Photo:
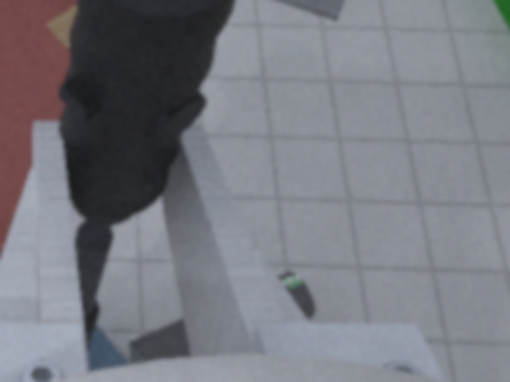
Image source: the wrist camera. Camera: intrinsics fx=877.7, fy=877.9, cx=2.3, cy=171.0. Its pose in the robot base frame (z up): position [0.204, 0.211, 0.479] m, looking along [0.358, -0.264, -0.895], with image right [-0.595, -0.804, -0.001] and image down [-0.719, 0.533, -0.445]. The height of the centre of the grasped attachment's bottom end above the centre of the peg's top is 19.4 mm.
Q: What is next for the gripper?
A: It's lined up and straight, so slide it straight on.

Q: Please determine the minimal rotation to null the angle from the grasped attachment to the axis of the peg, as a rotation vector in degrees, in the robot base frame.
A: [0, 0, 0]

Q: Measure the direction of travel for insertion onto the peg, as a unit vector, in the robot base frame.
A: [0.00, 0.00, -1.00]

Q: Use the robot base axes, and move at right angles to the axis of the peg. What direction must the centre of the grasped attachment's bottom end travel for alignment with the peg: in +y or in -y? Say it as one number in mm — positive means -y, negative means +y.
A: 0
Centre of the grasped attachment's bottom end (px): [105, 193]
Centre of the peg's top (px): [94, 235]
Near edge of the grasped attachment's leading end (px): [97, 225]
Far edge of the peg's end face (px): [98, 218]
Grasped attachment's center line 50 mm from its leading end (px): [147, 19]
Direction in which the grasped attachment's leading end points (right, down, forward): [0.00, 0.45, 0.90]
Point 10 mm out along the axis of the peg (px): [99, 214]
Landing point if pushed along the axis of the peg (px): [94, 235]
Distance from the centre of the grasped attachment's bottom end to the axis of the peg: 0 mm
